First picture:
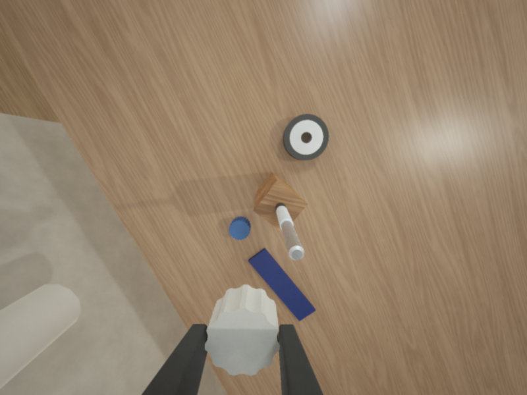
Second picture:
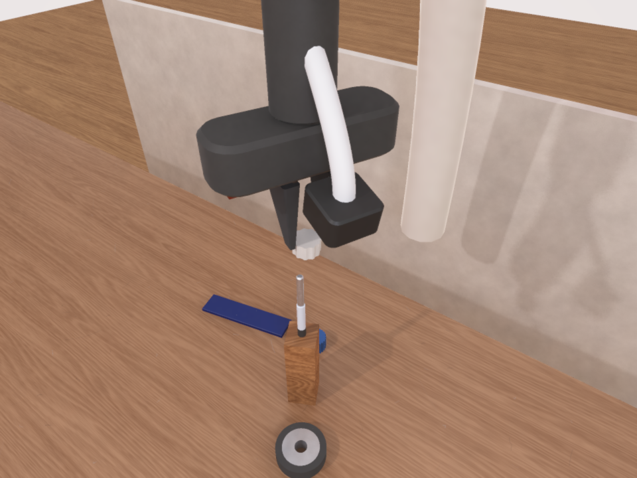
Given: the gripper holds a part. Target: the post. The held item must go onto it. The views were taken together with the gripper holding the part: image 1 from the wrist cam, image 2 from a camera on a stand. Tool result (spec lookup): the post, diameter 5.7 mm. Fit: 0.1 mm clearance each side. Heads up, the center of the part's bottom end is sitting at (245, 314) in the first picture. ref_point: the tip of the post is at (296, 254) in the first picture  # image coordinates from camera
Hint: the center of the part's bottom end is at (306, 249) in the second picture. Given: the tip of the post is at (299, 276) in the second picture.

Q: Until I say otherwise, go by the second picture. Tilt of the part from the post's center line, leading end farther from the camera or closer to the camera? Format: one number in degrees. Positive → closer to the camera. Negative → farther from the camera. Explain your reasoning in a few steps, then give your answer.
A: If it were straight, the part would be seen about 49° from end-on
It's seen about 46° from end-on
Its tail end leans 49 - 46 = 3° closer to the camera, so its leading end points farther from the camera
Final answer: -3

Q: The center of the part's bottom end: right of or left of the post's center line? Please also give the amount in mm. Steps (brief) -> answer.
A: Leading end at (306, 249), post at (299, 276)
Gap along the axis ≈ 0.9 mm
Pushed straight on, it lands at (306, 250)
Its miss has a component of 7.3 px right
Scale that way ≈ 1.25 px/mm
Offset = 7.3 / 1.25 = 5.8 mm
Final answer: 5.8 mm right

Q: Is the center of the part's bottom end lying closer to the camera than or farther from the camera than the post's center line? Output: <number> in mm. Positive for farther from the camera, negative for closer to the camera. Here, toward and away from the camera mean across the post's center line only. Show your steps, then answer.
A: The second picture: leading end at (306, 249), post at (299, 276)
The first picture: leading end at (245, 314), post at (296, 254)
Let g be the gap along the axis, d the offset away from the second picture's camera, and s the offset to the right in the second picture
s ≈ 5.8 mm
In the second picture it looks 21.4 mm out along the axis: 0.71 g + 0.7 d - 0.01 s = 21.4
In the first picture it looks -25.6 mm across the axis (right is positive): -0.73 d - 0.69 s = -25.6
Solving: g = 1.1 mm, d = 29.6 mm
Final answer: +29.6
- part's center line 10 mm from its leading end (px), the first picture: (243, 335)
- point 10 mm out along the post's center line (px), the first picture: (302, 269)
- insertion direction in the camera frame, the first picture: [0.00, -0.19, 0.98]
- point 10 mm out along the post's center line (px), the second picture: (299, 266)
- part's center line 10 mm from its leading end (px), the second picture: (306, 241)
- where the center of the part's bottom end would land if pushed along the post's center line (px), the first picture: (245, 312)
